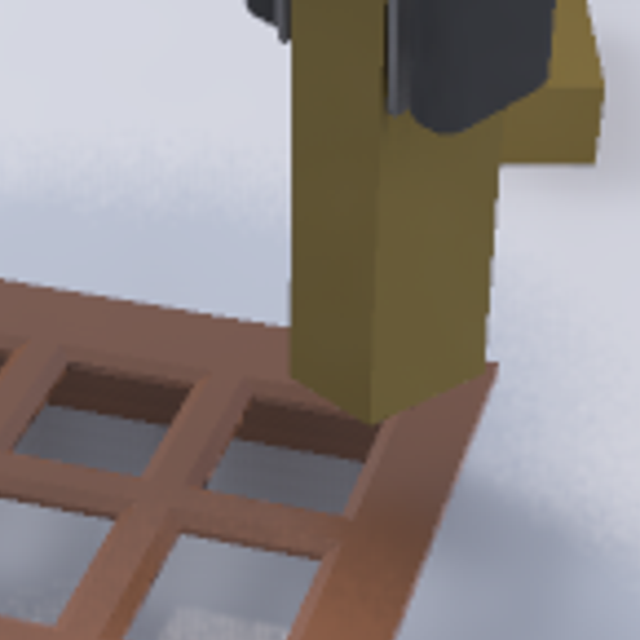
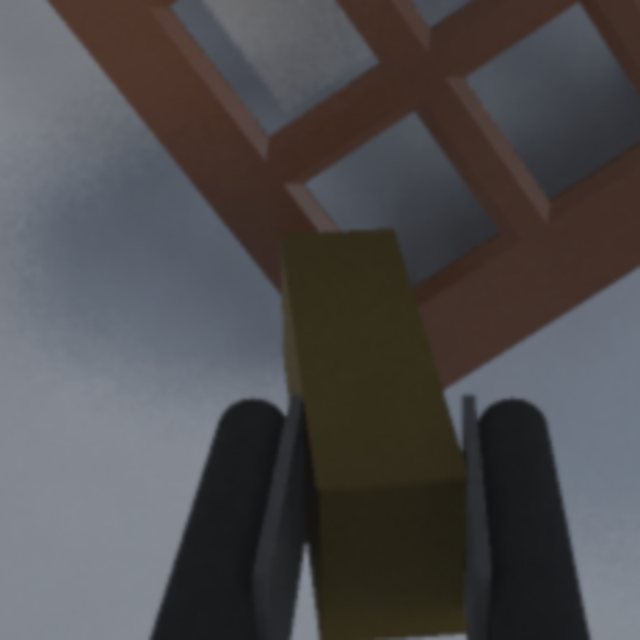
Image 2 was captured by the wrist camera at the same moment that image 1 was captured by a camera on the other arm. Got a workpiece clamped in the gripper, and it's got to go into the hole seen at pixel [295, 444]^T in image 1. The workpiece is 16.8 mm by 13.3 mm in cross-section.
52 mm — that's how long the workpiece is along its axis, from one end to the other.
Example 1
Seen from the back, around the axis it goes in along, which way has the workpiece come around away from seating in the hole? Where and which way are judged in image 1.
Clockwise
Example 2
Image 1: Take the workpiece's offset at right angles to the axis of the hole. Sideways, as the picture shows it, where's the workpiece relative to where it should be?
Too far right
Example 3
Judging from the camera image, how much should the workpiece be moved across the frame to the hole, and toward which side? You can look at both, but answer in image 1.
9.9 mm toward the left
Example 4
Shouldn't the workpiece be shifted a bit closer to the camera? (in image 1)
No
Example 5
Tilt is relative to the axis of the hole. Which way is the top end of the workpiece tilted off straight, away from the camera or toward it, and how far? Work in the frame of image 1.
Away from the camera, 3 degrees
